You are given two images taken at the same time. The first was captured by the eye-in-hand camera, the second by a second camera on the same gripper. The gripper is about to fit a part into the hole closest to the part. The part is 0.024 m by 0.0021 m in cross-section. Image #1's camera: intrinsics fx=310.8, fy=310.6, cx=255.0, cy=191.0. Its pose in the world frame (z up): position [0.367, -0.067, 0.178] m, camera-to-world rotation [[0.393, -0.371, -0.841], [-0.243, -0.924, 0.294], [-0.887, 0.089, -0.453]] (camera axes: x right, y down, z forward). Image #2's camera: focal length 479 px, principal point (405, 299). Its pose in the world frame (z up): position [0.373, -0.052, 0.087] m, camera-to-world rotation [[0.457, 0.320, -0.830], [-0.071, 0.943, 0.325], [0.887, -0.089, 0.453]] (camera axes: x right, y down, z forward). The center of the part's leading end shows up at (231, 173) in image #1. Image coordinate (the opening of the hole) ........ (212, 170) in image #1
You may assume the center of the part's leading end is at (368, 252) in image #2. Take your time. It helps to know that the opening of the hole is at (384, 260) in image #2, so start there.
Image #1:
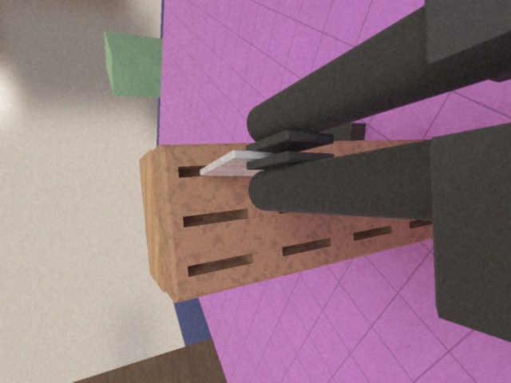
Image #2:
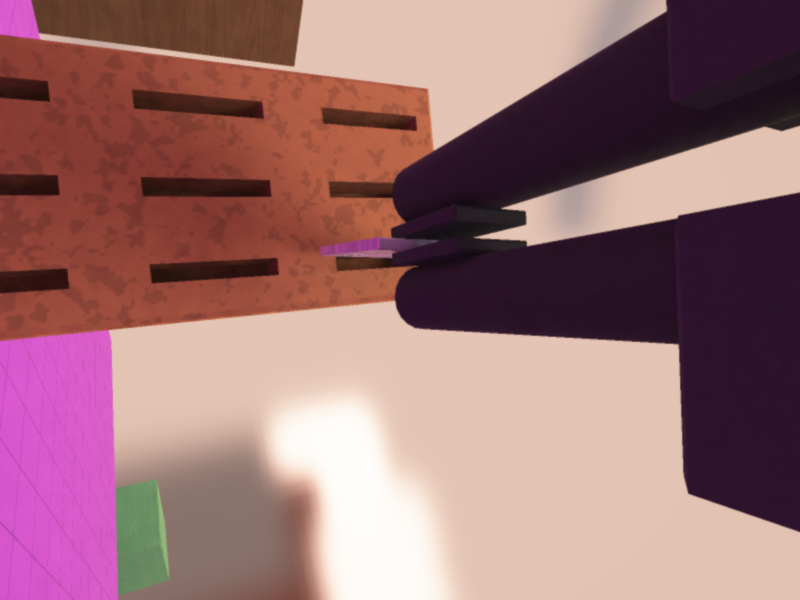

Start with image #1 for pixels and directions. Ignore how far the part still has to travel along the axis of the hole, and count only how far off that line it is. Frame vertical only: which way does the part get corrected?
Toward the top

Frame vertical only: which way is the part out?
Toward the bottom

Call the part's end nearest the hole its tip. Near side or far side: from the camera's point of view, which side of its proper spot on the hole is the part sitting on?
Far side

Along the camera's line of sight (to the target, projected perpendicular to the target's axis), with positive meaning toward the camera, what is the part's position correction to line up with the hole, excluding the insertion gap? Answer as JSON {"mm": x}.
{"mm": 5.5}

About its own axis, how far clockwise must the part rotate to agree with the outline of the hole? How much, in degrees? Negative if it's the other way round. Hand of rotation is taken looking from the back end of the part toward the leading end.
-4

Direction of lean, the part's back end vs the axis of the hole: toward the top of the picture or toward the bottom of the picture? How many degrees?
Up, 4°

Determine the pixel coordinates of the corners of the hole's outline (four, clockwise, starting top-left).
(177, 166), (243, 163), (244, 173), (178, 177)

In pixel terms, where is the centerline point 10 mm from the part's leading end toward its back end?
(242, 168)

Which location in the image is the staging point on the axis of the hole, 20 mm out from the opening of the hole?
(233, 164)

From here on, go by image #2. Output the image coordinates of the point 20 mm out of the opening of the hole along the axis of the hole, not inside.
(423, 251)

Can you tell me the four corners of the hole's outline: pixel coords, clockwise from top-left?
(335, 255), (428, 250), (429, 265), (336, 271)

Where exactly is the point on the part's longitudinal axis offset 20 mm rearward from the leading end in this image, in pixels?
(407, 249)

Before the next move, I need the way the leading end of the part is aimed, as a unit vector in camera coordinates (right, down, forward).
[-0.47, -0.05, 0.88]

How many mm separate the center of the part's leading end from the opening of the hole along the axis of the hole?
3.6 mm

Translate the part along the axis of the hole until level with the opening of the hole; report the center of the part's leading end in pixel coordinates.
(362, 254)

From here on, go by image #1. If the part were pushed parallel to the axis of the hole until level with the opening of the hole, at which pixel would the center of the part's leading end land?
(227, 173)

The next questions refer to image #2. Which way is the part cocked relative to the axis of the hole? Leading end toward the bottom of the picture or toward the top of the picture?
Up

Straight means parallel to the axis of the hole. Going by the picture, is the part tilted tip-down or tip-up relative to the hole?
tip-up

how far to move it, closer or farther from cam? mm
farther, 5.4 mm

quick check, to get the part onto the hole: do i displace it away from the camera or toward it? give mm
away from the camera, 5.4 mm

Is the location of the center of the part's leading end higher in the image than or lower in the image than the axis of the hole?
Higher
